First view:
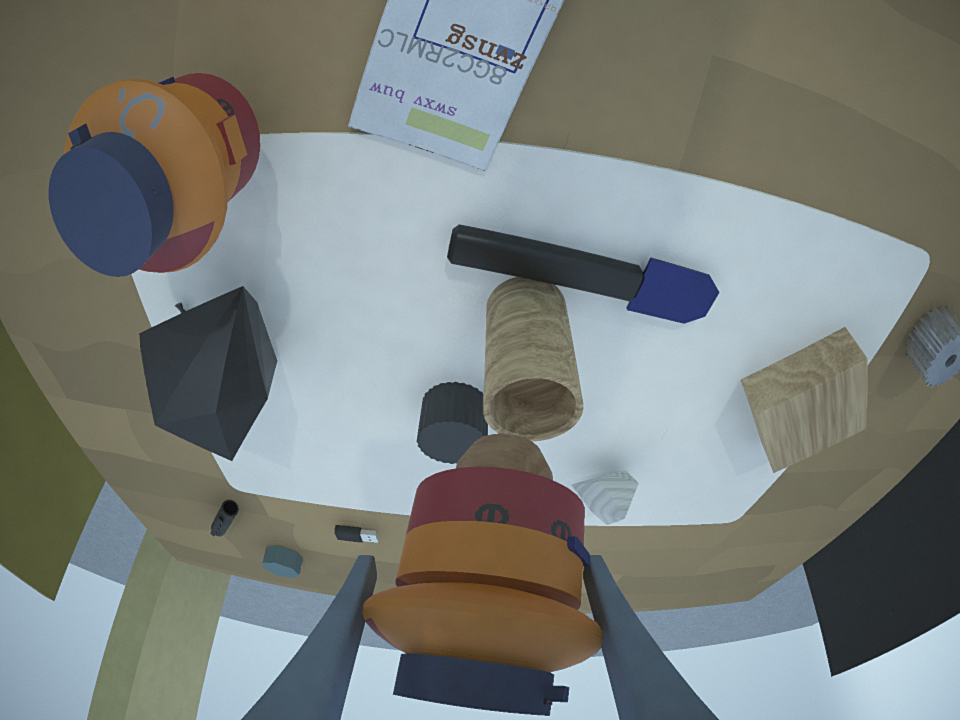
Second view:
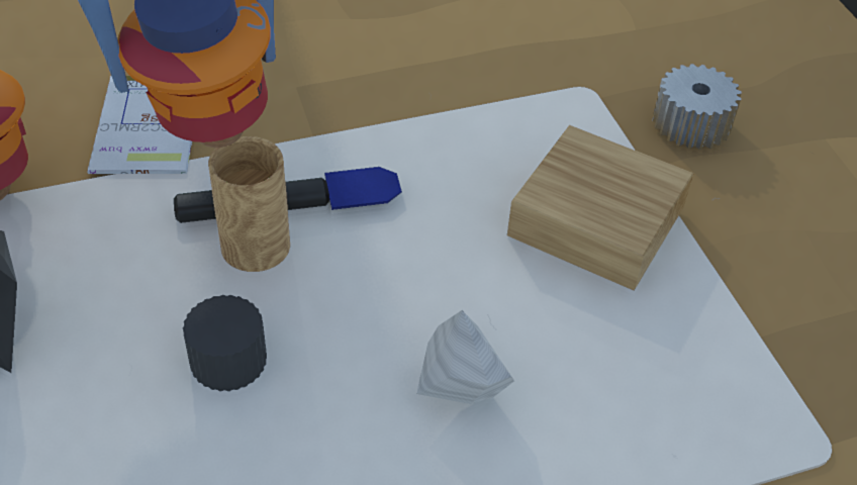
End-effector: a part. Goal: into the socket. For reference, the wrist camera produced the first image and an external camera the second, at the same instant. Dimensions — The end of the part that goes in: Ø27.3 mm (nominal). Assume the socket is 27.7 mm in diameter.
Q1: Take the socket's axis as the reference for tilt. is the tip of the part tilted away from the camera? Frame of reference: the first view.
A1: no
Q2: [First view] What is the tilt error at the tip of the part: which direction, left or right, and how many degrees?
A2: Right, 6.7°
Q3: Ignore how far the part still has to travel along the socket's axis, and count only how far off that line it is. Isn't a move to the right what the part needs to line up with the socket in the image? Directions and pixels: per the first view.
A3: Yes
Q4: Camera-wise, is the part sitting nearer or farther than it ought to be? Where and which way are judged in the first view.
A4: nearer
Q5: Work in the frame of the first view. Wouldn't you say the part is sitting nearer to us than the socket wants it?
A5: Yes
